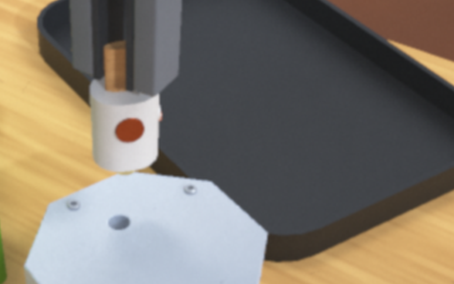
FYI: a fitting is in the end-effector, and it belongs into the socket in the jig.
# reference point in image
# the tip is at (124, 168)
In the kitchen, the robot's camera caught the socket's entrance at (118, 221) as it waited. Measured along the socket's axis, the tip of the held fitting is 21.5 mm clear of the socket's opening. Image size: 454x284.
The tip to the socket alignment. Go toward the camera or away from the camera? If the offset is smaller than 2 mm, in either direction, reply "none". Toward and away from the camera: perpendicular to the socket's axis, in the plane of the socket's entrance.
none

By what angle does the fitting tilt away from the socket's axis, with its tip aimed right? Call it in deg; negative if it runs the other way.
0

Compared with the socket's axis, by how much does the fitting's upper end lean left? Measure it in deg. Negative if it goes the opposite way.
0

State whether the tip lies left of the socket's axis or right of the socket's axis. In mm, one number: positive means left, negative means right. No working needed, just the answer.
-2.0

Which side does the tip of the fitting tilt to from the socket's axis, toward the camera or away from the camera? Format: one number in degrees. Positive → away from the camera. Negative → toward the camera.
+1

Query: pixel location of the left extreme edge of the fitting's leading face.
(113, 169)

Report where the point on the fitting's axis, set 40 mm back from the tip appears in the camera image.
(124, 50)

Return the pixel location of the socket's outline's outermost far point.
(118, 214)

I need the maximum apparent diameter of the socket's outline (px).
22 px

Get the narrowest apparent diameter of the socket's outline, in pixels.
15 px

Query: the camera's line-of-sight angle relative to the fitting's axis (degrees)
50°

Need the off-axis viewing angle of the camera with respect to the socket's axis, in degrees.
48°

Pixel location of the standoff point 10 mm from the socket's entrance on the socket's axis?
(118, 197)

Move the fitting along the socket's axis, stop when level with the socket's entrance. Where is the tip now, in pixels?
(125, 222)
